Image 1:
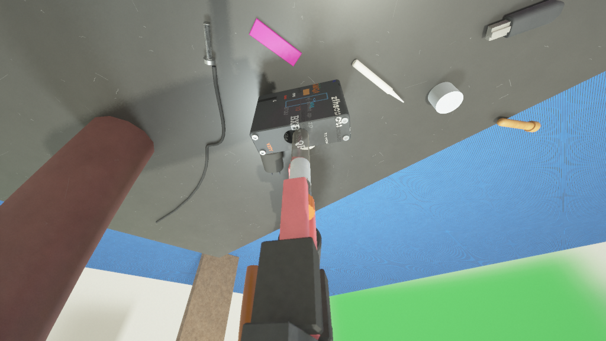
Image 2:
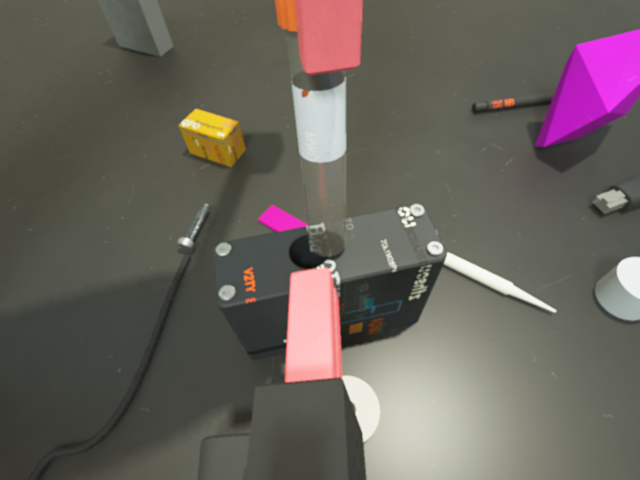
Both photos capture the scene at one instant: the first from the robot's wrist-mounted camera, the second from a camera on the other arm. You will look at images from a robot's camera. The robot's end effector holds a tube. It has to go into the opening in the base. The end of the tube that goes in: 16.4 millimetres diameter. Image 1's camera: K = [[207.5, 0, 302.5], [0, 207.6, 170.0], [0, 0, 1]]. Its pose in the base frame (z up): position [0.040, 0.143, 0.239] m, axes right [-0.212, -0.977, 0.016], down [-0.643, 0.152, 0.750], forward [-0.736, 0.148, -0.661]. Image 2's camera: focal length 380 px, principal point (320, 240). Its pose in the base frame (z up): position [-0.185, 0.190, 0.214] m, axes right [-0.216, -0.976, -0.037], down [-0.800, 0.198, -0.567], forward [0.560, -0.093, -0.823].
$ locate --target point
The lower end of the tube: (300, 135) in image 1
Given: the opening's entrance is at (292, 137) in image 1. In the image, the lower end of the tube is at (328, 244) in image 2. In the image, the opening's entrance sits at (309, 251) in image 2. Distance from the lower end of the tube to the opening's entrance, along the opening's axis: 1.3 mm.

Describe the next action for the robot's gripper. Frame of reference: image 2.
Tilt the tube's tail end 9° closer to the camera, pivoting on its leading end. Shift the tube 8.6 mm left and 2.1 mm closer to the camera. Then push it straight in.
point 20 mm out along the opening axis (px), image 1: (292, 150)
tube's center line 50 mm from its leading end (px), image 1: (300, 166)
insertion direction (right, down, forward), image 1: [-0.02, -0.75, 0.66]
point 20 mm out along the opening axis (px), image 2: (306, 224)
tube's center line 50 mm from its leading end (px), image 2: (322, 146)
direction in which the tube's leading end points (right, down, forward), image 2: [0.05, 0.69, 0.72]
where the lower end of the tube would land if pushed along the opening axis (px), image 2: (328, 245)
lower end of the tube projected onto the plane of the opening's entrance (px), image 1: (300, 134)
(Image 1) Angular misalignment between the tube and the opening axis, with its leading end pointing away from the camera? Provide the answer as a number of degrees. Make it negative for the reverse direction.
9
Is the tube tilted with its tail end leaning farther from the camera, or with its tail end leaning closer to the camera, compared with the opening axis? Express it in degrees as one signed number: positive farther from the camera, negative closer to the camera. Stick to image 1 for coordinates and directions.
-9
